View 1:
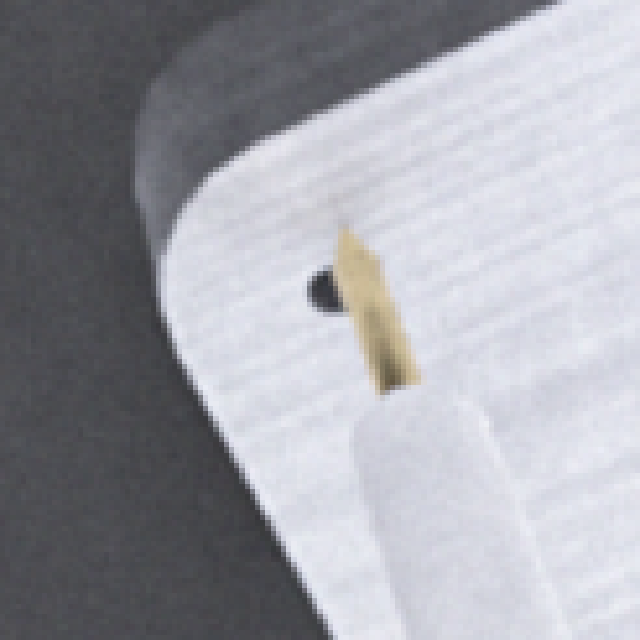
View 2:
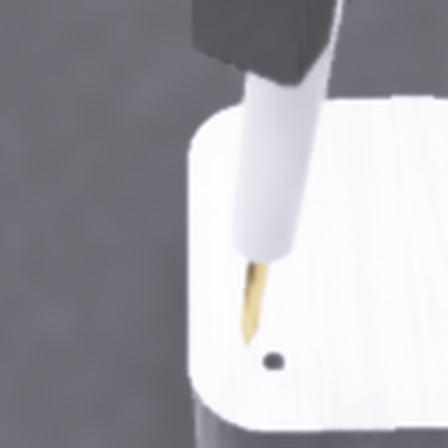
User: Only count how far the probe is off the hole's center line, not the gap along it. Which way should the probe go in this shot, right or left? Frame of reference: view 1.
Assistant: It should go left.
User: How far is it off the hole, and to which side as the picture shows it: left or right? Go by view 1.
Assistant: 1 mm to the right
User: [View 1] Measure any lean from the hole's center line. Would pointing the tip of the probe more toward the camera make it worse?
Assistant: Yes
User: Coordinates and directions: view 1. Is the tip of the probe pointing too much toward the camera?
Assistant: Yes
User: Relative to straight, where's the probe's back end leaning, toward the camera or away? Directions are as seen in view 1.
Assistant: It's leaning away from the camera.
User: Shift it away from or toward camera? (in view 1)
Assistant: Away
